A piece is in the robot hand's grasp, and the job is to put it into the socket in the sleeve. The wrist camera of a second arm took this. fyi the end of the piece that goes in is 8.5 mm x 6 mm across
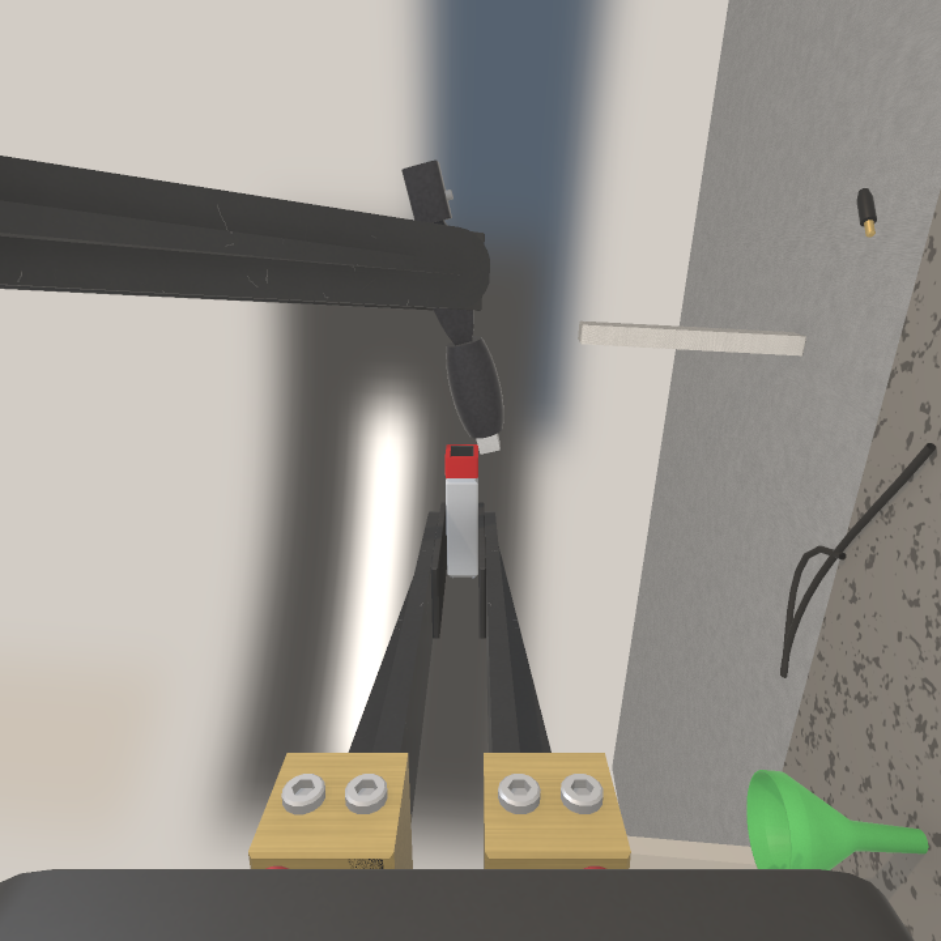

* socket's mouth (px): [462, 451]
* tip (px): [490, 447]
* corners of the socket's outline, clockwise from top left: [451, 446], [472, 446], [472, 456], [450, 456]
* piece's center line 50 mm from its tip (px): [447, 275]
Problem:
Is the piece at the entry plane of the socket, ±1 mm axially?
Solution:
yes
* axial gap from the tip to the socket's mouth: 0.8 mm
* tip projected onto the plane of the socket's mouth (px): [490, 450]
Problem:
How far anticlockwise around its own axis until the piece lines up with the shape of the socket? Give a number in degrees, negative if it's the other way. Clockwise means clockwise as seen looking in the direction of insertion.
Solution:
1
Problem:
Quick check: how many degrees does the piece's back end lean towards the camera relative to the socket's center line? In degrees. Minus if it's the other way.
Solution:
0
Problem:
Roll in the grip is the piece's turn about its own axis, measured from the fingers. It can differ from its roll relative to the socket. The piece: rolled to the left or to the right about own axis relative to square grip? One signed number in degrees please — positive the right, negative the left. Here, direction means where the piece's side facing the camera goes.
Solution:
-31
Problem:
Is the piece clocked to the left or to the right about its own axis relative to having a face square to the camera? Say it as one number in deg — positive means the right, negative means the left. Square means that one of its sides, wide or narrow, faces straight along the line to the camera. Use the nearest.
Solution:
-4
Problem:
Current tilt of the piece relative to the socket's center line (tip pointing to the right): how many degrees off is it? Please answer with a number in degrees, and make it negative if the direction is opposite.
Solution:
13
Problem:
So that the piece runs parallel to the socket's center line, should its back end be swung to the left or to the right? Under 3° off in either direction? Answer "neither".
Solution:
right
